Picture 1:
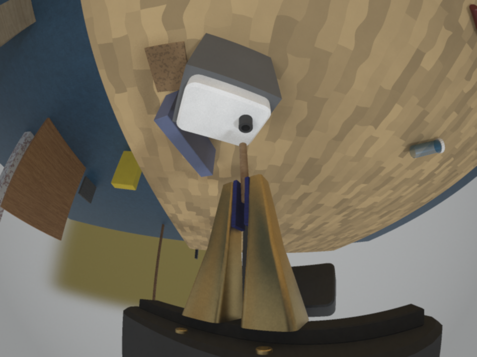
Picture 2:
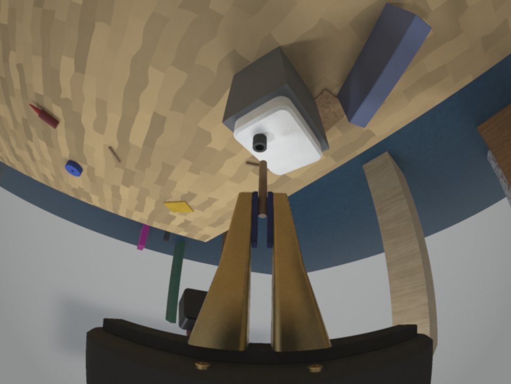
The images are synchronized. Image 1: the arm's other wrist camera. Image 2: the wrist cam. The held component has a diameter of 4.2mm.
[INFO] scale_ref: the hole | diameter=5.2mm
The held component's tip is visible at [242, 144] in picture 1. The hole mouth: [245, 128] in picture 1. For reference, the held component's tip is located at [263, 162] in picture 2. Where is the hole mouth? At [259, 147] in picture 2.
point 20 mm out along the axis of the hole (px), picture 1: [245, 154]
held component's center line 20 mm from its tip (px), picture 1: [244, 176]
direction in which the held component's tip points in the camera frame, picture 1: [-0.03, -0.90, 0.44]
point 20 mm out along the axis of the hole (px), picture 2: [259, 175]
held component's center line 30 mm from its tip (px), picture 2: [262, 208]
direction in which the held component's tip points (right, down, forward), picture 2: [0.03, -0.78, 0.62]
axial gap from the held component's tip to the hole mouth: 12 mm
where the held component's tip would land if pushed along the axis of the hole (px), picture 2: [263, 147]
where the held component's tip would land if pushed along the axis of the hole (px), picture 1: [243, 129]
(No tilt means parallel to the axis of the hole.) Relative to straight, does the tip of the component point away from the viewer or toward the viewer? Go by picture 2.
away
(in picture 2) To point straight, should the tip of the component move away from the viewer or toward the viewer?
toward
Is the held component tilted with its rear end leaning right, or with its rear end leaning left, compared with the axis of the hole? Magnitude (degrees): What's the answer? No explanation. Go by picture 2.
0°
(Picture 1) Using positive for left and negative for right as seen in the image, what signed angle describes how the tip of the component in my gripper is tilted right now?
3°
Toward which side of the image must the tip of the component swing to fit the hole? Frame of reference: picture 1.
Right
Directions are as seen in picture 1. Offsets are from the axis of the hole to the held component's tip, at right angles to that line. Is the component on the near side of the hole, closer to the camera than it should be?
No
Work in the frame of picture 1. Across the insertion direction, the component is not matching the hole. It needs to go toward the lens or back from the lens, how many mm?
Toward the lens, 1 mm.
